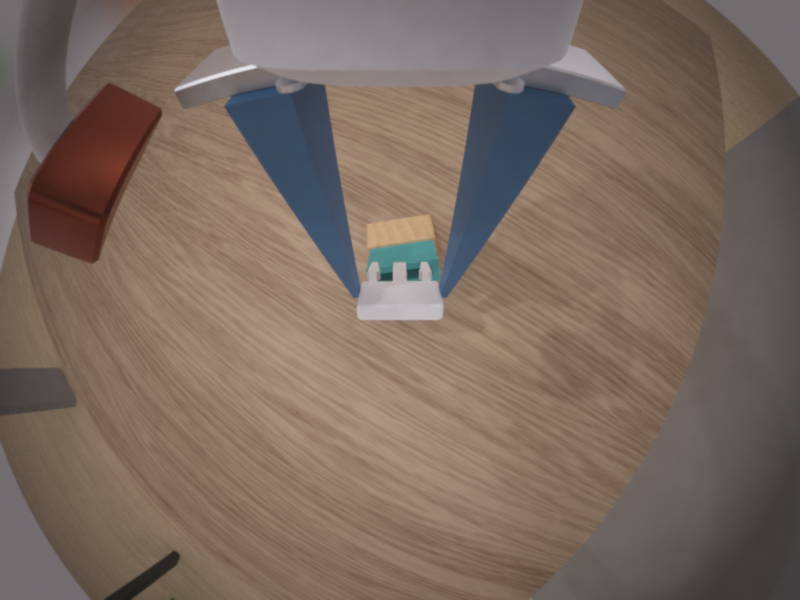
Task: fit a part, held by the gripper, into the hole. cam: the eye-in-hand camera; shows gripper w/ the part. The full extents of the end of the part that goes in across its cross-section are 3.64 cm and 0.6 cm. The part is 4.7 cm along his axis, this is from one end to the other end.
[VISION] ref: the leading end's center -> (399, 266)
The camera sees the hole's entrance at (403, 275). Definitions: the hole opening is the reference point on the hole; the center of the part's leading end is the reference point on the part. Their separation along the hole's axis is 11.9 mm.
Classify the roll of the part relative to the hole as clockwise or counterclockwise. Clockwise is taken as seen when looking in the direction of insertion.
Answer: clockwise
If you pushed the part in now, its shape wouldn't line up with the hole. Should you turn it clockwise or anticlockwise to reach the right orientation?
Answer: Turn it anticlockwise.
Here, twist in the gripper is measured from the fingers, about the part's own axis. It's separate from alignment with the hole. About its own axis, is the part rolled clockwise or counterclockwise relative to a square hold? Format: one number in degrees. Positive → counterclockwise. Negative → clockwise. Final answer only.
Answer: 0
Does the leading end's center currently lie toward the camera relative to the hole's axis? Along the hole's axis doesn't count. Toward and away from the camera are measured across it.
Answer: yes
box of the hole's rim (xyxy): [374, 266, 433, 284]
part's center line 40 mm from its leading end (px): (400, 304)
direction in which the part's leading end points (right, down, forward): [-0.01, -0.55, 0.83]
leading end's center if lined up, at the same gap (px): (404, 284)
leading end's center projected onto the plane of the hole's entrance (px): (399, 257)
